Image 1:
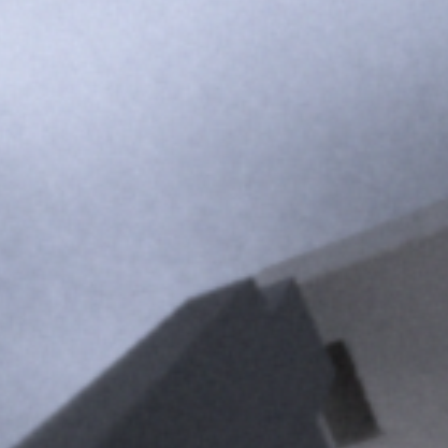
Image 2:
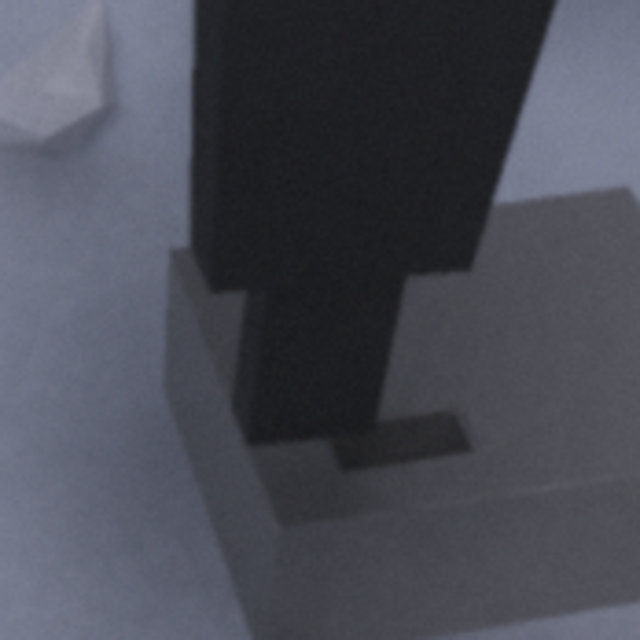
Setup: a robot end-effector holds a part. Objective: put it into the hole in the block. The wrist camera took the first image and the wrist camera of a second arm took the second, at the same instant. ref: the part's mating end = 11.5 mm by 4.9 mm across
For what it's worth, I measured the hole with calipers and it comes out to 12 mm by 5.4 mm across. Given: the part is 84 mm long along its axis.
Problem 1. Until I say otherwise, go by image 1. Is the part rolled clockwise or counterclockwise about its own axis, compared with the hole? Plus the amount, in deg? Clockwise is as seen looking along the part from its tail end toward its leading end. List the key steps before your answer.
Across its leading end, its midline runs from (274, 284) to (314, 375)
Matched to the hole, that would run from (274, 284) to (314, 375)
So it's rolled about 0°
So: 0°

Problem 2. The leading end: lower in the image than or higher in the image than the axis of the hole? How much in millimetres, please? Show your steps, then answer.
Leading end at (294, 330), hole at (339, 397)
Gap along the axis ≈ 3.8 mm
Pushed straight in, it lands at (302, 320)
Its miss has a component of 73.6 px toward the top of the picture
Scale that way ≈ 8.66 px/mm
Offset = 73.6 / 8.66 = 8.5 mm
So: higher, 8.5 mm

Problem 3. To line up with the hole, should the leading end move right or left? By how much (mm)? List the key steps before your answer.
Leading end at (294, 330), hole at (339, 397)
Gap along the axis ≈ 3.8 mm
Pushed straight in, it lands at (302, 320)
Its miss has a component of 39.1 px left
Scale that way ≈ 9.08 px/mm
Offset = 39.1 / 9.08 = 4.3 mm
So: right, 4.3 mm

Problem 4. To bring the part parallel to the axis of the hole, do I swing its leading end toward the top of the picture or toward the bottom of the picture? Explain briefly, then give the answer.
Leading end at (294, 330)
20 mm back along its center line: (259, 402)
If it were straight, that would be at (240, 394)
The difference has a component of 6.0 px toward the bottom of the picture
At about 10.2 px/mm, that's 6.0 / 10.2 = 0.6 mm
Its tail end leans asin(0.6 / 20) = 2° that way, so its leading end points toward the top of the picture
So: down

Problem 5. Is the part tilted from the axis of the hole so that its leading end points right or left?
left

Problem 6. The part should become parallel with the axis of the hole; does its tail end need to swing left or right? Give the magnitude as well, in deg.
left, 5°
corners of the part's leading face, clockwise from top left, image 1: (253, 292), (294, 276), (334, 368), (294, 382)
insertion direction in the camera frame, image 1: [0.37, 0.00, 0.93]
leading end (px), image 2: (302, 423)
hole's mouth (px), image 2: (400, 435)
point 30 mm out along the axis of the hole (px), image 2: (452, 148)
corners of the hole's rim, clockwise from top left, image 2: (326, 423), (454, 404), (474, 446), (344, 466)
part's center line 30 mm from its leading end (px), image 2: (355, 107)
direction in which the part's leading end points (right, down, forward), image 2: [-0.06, 0.68, 0.73]
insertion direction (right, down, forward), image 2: [-0.01, 0.62, 0.78]
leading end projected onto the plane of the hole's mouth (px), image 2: (298, 454)
